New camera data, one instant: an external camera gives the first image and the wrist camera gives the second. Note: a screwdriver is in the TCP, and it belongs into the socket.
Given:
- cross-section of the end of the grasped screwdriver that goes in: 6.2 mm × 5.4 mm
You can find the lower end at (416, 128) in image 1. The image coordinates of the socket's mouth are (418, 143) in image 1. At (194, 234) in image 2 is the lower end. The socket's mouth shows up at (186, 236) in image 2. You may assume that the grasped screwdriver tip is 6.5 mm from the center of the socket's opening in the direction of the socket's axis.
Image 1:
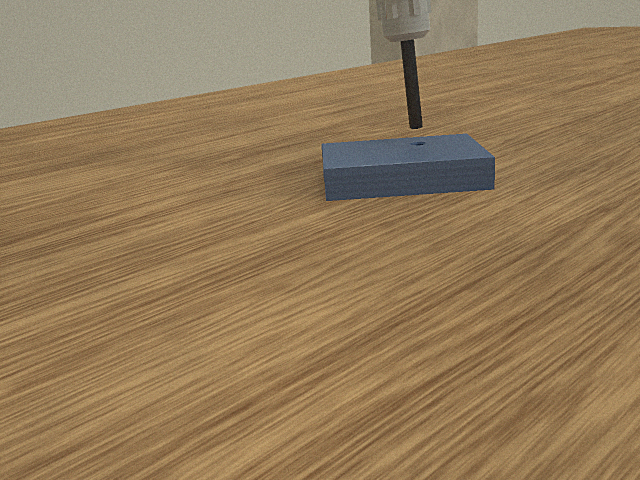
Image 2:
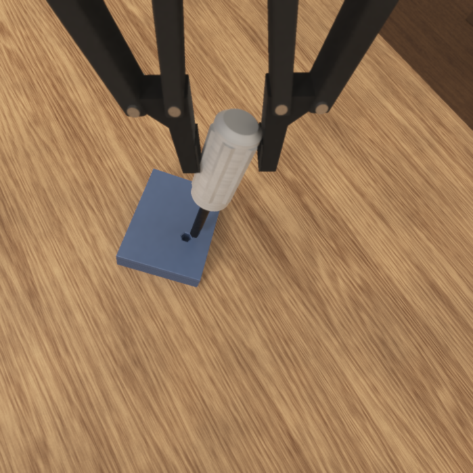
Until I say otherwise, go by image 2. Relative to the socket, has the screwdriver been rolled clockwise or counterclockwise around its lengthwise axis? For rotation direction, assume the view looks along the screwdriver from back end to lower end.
Counterclockwise
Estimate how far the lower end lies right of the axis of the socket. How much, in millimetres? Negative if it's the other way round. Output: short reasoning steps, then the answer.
Lower end at (194, 234), socket at (186, 236)
Gap along the axis ≈ 6.5 mm
Pushed straight in, it lands at (192, 238)
Its miss has a component of 6.8 px right
Scale that way ≈ 1.52 px/mm
Offset = 6.8 / 1.52 = 4.5 mm
Final answer: 4.5
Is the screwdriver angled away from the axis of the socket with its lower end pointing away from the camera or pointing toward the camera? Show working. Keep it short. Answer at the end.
Lower end at (194, 234)
50 mm back along its center line: (213, 187)
If it were straight, that would be at (209, 191)
The difference has a component of 5.8 px away from the camera
At about 1.56 px/mm, that's 5.8 / 1.56 = 3.7 mm
Its back end leans asin(3.7 / 50) = 4° that way, so its lower end points toward the camera
Final answer: Toward
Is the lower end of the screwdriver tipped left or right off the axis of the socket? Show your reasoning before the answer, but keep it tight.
Lower end at (194, 234)
50 mm back along its center line: (213, 187)
If it were straight, that would be at (209, 191)
The difference has a component of 3.2 px right
At about 1.93 px/mm, that's 3.2 / 1.93 = 1.7 mm
Its back end leans asin(1.7 / 50) = 2° that way, so its lower end points left
Final answer: Left
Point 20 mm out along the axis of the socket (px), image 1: (417, 100)
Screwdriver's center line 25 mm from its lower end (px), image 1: (410, 73)
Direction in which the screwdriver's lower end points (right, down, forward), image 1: [0.14, 0.95, 0.29]
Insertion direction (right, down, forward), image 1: [0.07, 0.94, 0.32]
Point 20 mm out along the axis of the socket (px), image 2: (190, 222)
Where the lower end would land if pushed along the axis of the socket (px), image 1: (416, 141)
